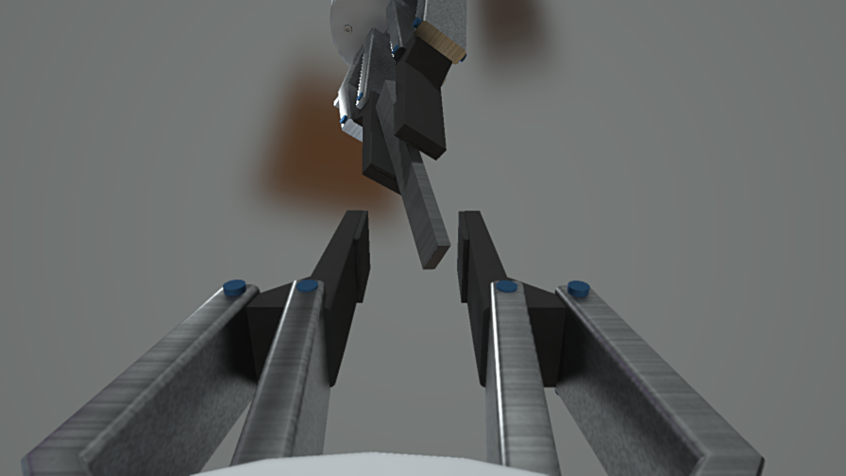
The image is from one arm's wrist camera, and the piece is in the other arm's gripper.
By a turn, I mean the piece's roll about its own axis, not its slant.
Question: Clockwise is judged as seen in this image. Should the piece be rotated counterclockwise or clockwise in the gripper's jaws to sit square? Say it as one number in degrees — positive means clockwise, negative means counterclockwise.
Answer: 18
